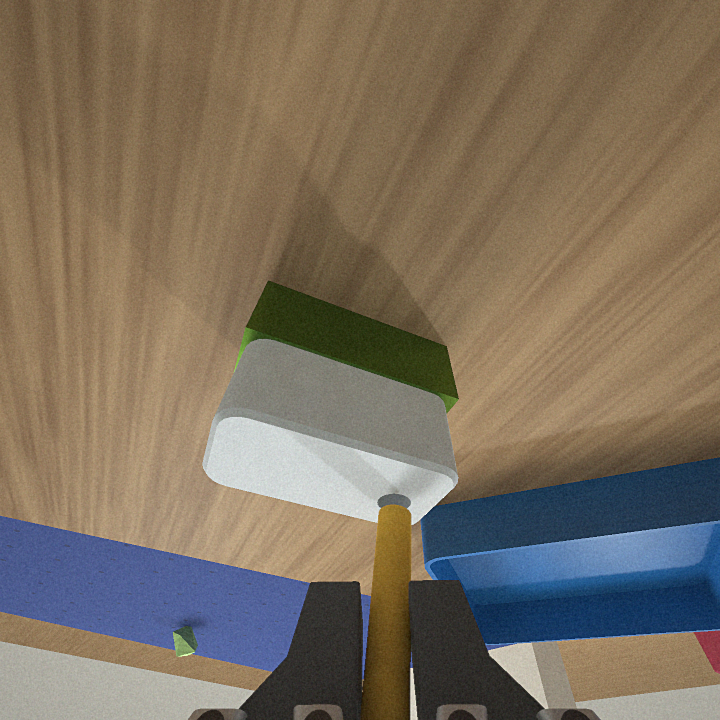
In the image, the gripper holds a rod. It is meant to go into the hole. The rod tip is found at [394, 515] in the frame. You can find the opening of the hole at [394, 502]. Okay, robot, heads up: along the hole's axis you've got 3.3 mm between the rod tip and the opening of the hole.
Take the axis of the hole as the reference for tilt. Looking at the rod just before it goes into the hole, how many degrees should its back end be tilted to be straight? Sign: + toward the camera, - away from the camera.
-7°
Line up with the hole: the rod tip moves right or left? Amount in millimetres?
Left, 0.1 mm
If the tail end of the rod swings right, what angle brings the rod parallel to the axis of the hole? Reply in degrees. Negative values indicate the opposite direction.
+4
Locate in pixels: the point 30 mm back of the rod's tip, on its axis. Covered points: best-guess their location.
[388, 657]
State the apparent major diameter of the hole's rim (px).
34 px
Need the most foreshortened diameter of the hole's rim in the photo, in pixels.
18 px
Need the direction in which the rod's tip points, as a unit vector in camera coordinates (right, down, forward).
[0.12, -0.53, 0.84]
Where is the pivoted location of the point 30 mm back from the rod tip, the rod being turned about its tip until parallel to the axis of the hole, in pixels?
[400, 665]
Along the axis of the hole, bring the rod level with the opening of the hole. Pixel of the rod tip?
[394, 503]
